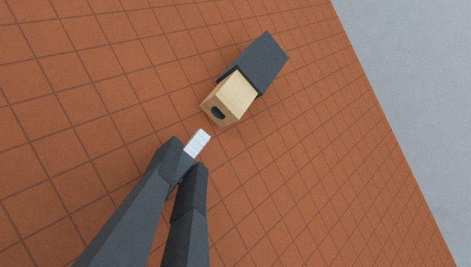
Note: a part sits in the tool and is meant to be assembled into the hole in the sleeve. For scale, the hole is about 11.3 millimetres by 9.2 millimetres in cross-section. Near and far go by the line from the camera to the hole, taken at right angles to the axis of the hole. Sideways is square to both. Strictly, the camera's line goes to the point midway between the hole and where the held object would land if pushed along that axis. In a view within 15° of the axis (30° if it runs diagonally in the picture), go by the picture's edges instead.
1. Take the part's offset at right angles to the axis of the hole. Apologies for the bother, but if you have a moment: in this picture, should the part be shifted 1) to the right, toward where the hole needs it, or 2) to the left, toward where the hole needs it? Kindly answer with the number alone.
2
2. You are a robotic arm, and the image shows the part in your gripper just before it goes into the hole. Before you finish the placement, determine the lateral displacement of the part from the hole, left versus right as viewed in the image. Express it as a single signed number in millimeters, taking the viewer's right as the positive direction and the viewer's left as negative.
+1.5 mm
